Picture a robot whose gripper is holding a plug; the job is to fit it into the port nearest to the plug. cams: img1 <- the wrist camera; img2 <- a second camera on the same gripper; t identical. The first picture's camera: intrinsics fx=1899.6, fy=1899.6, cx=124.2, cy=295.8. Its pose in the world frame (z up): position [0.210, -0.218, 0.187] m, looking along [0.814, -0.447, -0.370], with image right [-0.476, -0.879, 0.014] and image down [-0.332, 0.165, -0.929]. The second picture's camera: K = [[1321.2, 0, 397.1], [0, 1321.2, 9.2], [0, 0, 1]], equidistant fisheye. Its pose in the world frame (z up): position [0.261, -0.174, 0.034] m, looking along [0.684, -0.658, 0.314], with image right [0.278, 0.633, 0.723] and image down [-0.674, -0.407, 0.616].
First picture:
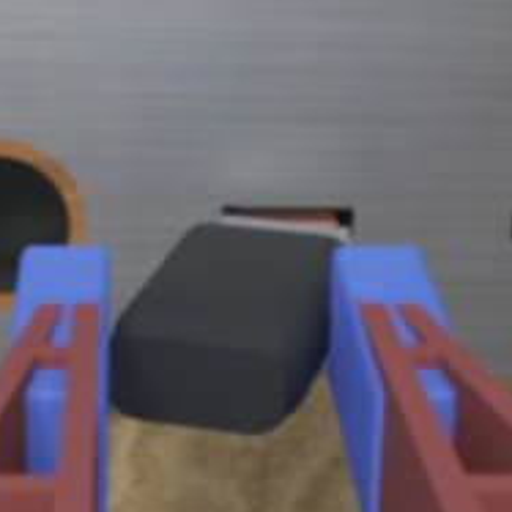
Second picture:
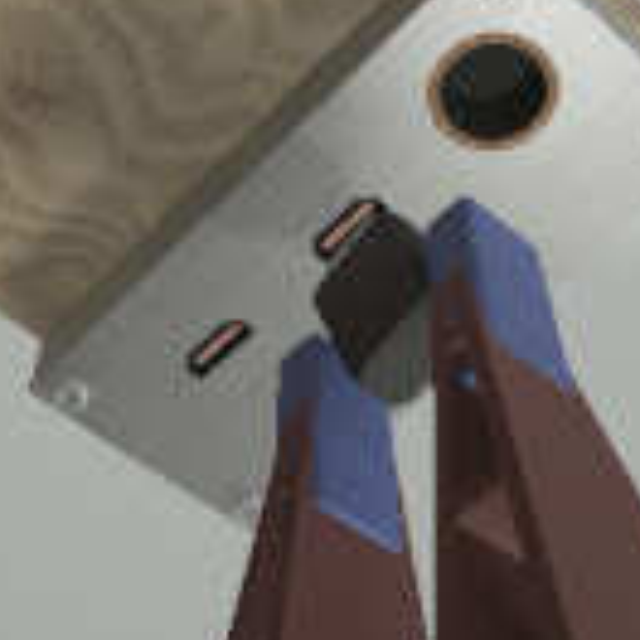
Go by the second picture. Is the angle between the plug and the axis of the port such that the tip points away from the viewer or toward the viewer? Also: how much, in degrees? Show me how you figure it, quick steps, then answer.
Tip at (354, 249)
30 mm back along its center line: (401, 323)
If it were straight, that would be at (361, 370)
The difference has a component of 39.1 px toward the viewer
At about 5.7 px/mm, that's 39.1 / 5.7 = 6.9 mm
Its back end leans asin(6.9 / 30) = 13° that way, so its tip points away from the viewer
Answer: 13° away
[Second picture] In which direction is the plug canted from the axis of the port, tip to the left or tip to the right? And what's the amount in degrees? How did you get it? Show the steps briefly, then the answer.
Tip at (354, 249)
30 mm back along its center line: (401, 323)
If it were straight, that would be at (361, 370)
The difference has a component of 42.6 px to the right
At about 7.34 px/mm, that's 42.6 / 7.34 = 5.8 mm
Its back end leans asin(5.8 / 30) = 11° that way, so its tip points to the left
Answer: 11° left
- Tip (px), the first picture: (286, 240)
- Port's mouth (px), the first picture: (287, 229)
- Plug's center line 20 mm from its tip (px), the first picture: (242, 308)
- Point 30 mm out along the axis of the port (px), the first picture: (312, 332)
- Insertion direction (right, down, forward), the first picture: [0.00, -0.37, 0.93]
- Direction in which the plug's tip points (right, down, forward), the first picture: [0.30, -0.37, 0.88]
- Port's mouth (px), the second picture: (347, 228)
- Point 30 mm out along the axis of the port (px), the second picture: (352, 343)
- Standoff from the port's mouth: 5.9 mm
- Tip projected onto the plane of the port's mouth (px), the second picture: (353, 229)
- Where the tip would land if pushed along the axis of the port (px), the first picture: (282, 222)
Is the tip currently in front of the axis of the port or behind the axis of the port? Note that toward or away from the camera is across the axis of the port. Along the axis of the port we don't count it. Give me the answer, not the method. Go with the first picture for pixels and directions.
In front
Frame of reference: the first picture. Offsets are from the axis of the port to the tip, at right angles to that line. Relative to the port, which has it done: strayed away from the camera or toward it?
toward
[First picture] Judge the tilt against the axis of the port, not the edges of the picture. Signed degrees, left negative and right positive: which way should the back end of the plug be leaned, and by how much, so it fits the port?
+17°
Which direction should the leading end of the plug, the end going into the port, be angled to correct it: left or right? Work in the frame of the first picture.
left
